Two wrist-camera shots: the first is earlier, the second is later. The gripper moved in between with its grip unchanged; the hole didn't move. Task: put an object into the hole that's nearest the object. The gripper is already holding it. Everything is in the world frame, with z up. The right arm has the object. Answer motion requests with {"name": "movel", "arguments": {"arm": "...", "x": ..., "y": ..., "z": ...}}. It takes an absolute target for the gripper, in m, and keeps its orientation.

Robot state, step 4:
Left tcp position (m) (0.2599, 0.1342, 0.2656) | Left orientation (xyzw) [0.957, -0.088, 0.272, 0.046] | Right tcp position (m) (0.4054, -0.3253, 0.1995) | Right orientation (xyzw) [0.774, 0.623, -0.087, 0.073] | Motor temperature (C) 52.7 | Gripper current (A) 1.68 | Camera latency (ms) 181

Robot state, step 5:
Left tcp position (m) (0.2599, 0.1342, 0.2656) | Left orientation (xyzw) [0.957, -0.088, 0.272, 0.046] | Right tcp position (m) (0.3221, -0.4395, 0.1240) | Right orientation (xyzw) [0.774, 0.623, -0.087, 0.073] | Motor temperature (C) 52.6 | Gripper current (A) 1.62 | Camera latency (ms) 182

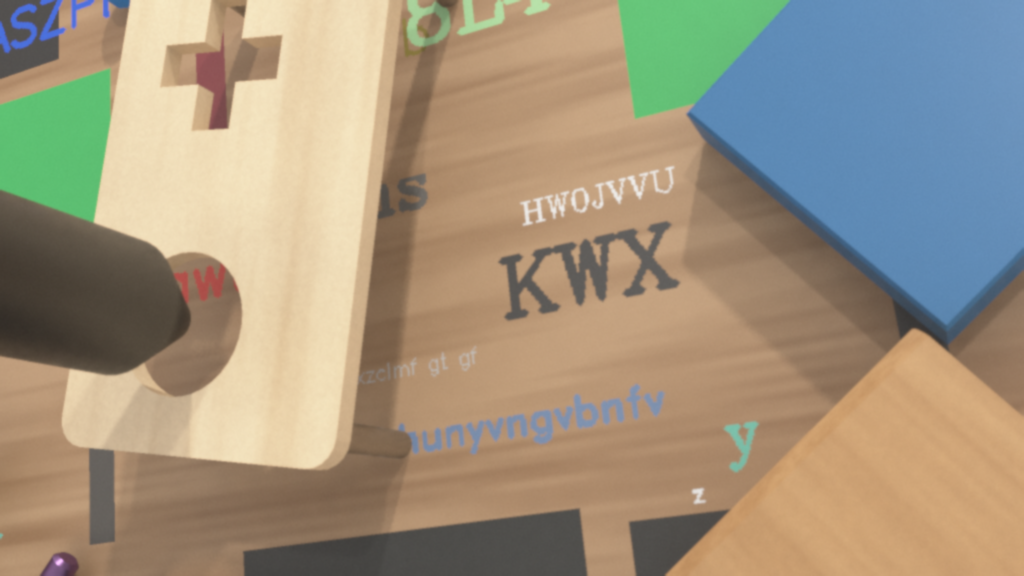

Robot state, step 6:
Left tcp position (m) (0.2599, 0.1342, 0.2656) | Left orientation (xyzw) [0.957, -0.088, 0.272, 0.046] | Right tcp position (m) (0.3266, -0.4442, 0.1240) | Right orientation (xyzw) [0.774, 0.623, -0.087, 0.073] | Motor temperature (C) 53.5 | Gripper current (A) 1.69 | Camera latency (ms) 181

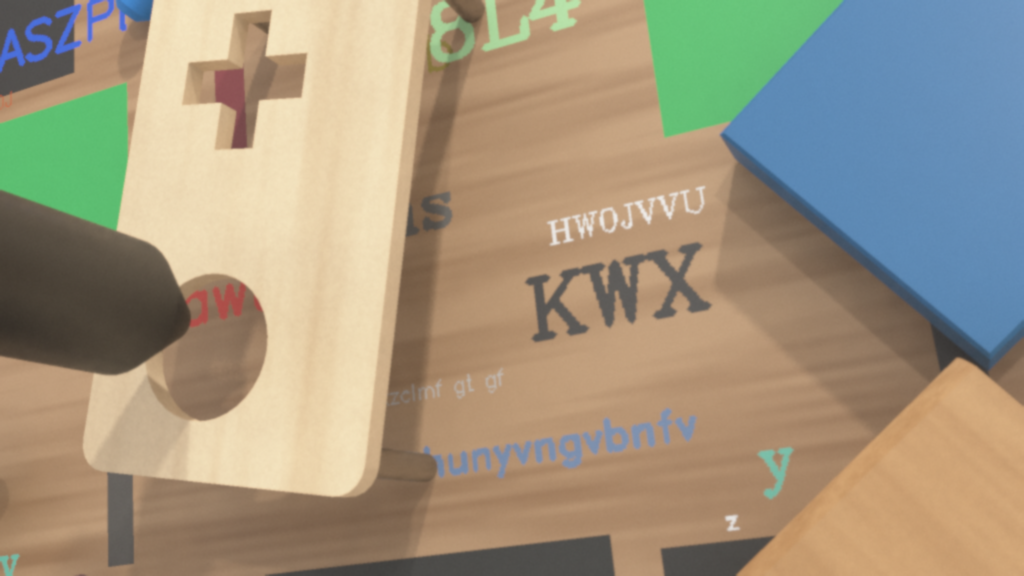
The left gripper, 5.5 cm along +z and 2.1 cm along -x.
{"name": "movel", "arguments": {"arm": "left", "x": 0.2389, "y": 0.1342, "z": 0.3206}}
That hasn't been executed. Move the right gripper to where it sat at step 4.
{"name": "movel", "arguments": {"arm": "right", "x": 0.4054, "y": -0.3253, "z": 0.1995}}
